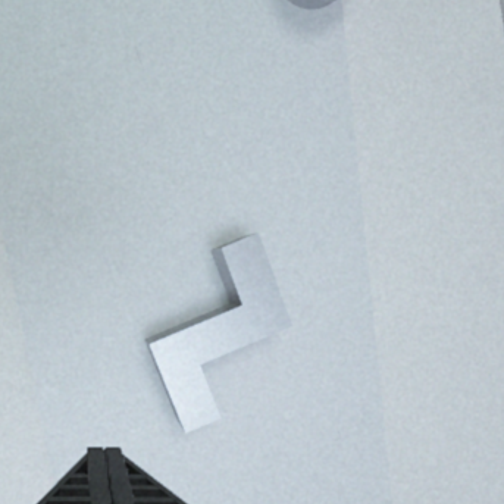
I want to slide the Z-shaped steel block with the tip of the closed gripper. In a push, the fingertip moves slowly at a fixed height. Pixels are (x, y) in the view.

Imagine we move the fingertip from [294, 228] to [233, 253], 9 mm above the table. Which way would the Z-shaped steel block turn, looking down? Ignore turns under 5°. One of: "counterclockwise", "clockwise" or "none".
counterclockwise
